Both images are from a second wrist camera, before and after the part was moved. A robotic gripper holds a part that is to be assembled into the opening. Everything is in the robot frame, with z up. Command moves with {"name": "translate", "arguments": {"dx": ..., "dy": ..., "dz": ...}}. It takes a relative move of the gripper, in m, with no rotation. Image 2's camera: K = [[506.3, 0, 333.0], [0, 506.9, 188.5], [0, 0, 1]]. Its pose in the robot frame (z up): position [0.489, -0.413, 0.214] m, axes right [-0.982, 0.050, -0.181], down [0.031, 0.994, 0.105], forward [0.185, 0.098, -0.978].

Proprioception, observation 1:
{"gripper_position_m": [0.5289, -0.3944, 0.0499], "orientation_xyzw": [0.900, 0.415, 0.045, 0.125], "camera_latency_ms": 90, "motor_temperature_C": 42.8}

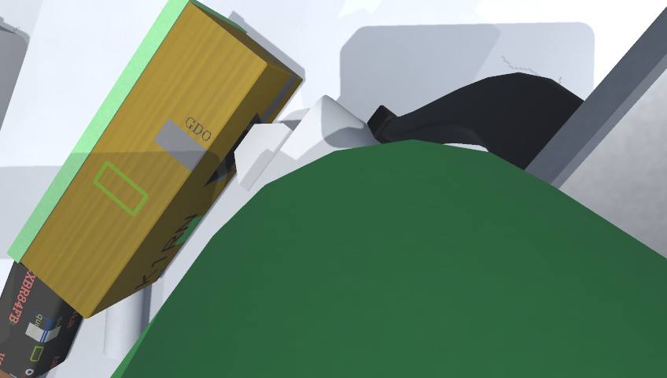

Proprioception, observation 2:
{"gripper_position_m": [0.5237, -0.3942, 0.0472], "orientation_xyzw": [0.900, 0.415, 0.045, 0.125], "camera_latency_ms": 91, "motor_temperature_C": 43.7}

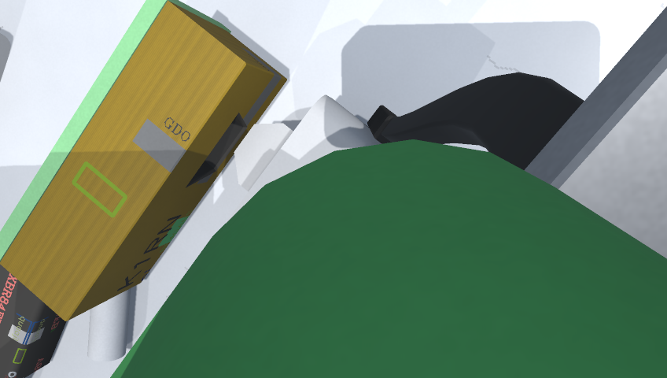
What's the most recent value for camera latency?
91 ms
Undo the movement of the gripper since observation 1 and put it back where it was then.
{"name": "translate", "arguments": {"dx": 0.0052, "dy": -0.0002, "dz": 0.0027}}
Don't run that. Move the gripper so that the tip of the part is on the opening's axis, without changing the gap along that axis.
{"name": "translate", "arguments": {"dx": 0.0059, "dy": 0.0068, "dz": -0.0007}}
